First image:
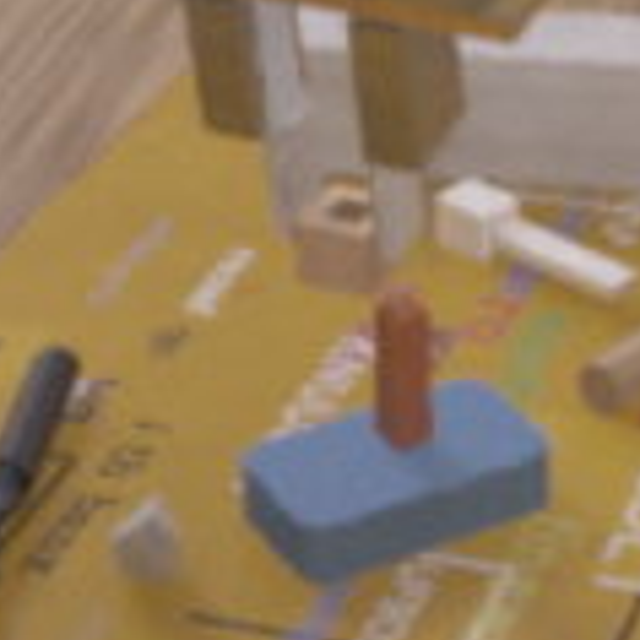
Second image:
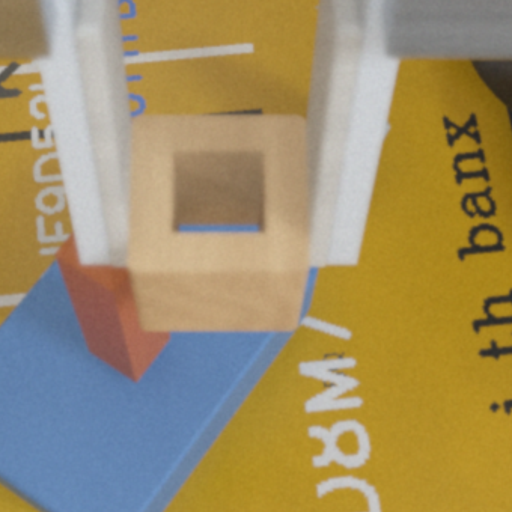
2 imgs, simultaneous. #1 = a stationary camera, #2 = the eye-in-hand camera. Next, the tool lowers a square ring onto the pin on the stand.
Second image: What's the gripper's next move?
Roll the square ring 35° clockwise, as seen from its upper end. Shift the square ring 13.6 mm left and 5.9 mm away from the camera. Then push it straight on.
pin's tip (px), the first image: [401, 302]
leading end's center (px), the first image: [351, 272]
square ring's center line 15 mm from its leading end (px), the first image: [350, 211]
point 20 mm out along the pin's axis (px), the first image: [400, 220]
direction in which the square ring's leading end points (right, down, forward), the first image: [-0.01, 0.94, 0.34]
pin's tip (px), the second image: [104, 239]
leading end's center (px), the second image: [218, 260]
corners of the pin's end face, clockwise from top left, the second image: [99, 209], [139, 234], [109, 270], [69, 245]
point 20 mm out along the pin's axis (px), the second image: [81, 142]
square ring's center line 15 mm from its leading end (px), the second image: [218, 192]
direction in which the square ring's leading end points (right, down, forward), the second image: [0.00, 0.28, 0.96]
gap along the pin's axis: 2.1 mm
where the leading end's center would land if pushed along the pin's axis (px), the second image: [218, 269]
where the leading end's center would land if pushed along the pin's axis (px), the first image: [352, 280]
